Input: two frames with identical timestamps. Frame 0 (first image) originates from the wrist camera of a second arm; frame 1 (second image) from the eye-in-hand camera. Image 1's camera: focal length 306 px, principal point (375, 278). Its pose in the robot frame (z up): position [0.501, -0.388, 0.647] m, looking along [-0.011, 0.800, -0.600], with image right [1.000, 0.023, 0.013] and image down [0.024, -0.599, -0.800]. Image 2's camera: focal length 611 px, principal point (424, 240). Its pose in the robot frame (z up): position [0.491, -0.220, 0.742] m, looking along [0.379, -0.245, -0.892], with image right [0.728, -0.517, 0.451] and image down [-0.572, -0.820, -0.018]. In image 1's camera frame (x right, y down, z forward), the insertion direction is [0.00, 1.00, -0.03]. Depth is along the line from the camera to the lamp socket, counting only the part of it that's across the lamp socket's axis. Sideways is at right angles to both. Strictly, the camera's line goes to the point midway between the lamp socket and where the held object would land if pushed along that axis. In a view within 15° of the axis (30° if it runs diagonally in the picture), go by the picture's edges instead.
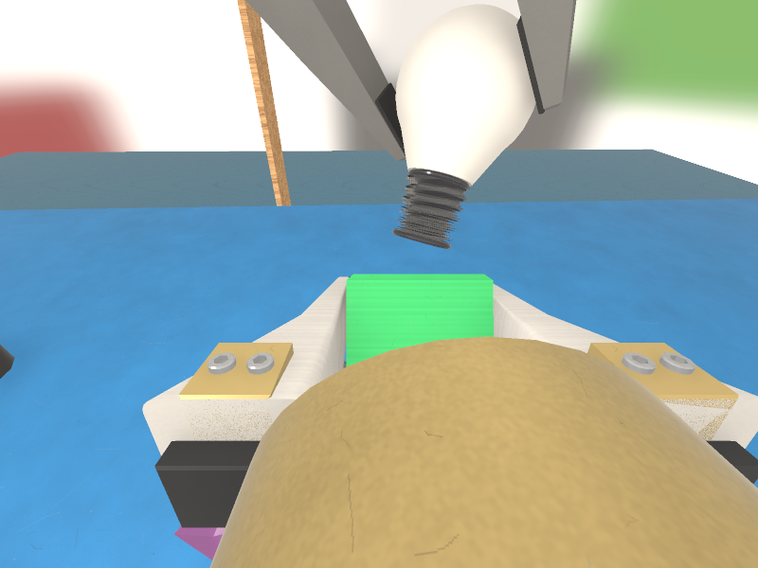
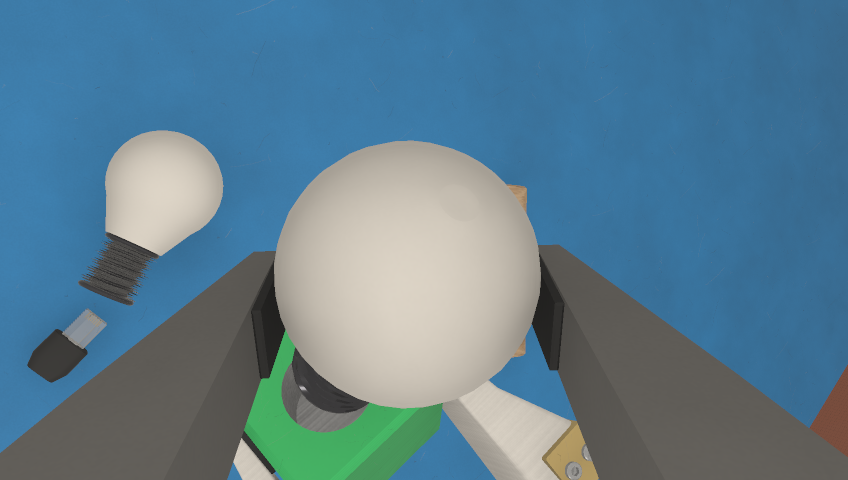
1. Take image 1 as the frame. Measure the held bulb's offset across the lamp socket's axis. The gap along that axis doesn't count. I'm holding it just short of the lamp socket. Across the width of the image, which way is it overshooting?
To the right.
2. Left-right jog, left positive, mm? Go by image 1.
4 mm
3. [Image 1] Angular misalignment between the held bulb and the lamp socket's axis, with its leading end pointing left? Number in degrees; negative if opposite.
17
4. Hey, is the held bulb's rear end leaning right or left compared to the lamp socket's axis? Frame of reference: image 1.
right
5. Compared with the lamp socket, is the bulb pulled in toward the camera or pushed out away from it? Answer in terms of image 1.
Pulled in
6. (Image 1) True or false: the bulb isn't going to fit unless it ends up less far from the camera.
False
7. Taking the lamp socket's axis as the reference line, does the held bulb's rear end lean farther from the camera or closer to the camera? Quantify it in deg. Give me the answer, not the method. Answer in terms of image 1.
closer, 11°
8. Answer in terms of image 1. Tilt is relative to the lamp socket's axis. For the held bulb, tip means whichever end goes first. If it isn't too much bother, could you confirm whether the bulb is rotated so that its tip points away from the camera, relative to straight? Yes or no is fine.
Yes
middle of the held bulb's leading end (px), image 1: (420, 241)
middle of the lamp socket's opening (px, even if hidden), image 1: (410, 276)
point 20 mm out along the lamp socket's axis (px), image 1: (410, 229)
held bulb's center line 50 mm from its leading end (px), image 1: (457, 114)
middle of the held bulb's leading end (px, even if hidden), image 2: (338, 368)
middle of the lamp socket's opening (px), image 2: (327, 385)
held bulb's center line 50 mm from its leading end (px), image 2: (396, 288)
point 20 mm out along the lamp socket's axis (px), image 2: (317, 362)
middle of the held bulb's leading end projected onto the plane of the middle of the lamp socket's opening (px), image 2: (344, 384)
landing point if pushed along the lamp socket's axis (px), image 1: (420, 276)
